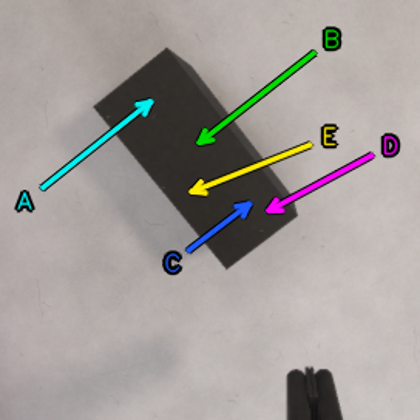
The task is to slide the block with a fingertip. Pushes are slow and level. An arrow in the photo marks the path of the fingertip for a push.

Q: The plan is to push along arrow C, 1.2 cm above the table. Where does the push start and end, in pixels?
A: From [188, 250] to [249, 204]

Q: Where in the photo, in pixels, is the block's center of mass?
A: [207, 158]

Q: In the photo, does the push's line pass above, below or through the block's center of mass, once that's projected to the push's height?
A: Below it

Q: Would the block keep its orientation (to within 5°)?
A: No
